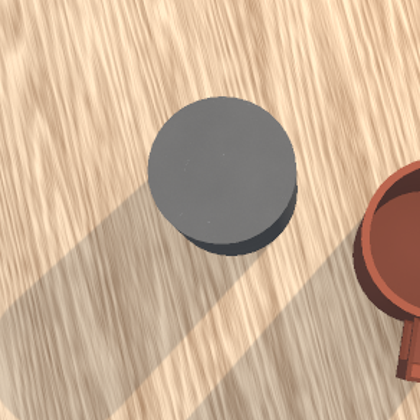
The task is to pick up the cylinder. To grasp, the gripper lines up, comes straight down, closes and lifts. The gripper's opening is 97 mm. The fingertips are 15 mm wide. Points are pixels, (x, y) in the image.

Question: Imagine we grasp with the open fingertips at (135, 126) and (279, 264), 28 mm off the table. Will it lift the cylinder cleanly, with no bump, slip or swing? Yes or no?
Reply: Yes
